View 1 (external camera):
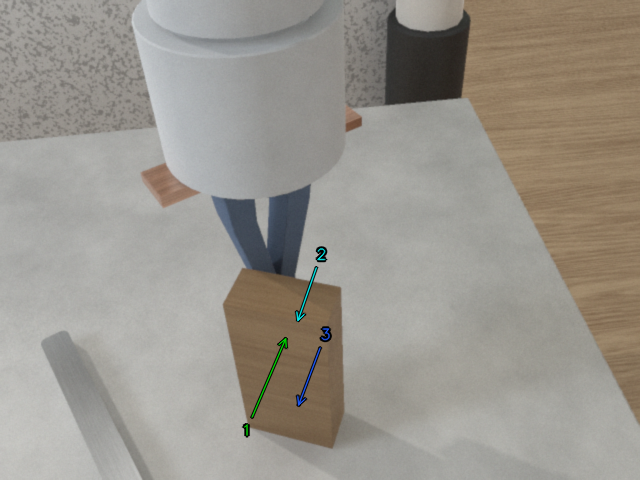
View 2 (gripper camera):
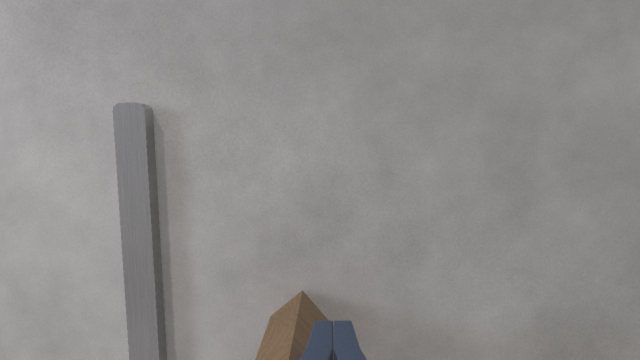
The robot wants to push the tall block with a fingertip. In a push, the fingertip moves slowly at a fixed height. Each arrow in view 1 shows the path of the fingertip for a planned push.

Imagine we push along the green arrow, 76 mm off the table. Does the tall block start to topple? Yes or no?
Yes
